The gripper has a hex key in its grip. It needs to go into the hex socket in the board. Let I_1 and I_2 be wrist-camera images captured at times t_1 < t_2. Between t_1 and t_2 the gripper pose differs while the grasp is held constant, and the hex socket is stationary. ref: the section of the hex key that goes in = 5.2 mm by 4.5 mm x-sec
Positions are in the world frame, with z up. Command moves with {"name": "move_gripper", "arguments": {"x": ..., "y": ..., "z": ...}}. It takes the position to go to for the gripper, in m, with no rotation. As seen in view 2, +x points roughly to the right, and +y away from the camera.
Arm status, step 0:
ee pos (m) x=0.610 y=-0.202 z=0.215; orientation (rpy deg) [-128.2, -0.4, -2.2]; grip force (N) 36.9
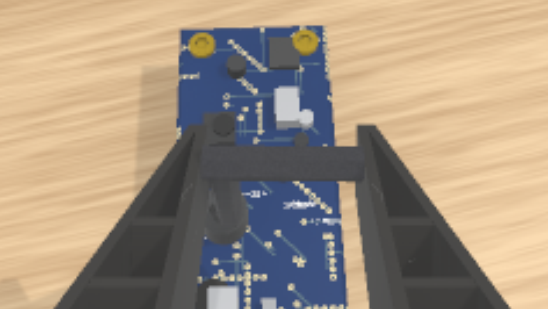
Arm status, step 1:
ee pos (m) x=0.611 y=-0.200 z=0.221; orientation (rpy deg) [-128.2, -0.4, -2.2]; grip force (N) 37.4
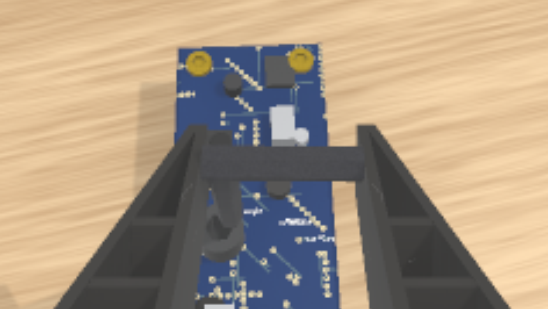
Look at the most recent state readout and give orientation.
[-128.2, -0.4, -2.2]
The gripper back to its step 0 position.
{"name": "move_gripper", "arguments": {"x": 0.610, "y": -0.202, "z": 0.215}}
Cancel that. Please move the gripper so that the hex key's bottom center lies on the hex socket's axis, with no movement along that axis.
{"name": "move_gripper", "arguments": {"x": 0.608, "y": -0.200, "z": 0.221}}
